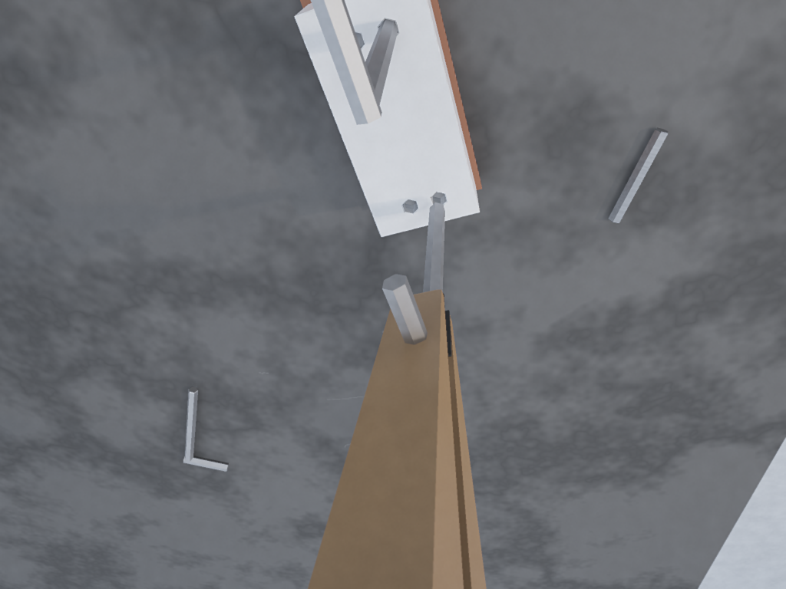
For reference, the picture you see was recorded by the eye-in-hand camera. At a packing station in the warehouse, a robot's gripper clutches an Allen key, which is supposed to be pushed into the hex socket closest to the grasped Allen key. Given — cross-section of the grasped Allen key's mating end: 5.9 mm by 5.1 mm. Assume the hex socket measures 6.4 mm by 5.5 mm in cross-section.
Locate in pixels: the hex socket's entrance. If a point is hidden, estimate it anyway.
[438, 199]
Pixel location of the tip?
[437, 208]
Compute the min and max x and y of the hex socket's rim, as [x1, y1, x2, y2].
[430, 192, 446, 206]
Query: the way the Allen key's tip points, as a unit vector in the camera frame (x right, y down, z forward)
[0.09, -0.63, 0.77]
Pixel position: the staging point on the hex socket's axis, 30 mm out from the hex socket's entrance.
[440, 241]
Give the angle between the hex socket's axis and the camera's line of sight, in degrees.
27
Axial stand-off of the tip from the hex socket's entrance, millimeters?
7.0 mm
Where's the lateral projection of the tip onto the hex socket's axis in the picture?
[439, 208]
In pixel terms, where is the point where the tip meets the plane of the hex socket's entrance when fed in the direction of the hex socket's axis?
[437, 200]
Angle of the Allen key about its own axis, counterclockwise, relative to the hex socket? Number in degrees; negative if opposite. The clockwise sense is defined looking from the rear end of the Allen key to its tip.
0
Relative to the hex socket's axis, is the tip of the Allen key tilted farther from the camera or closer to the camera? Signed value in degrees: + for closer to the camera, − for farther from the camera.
1
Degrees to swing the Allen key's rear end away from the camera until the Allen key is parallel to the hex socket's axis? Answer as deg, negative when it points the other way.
-1
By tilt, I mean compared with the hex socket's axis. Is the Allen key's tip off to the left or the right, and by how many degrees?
The right, 2°
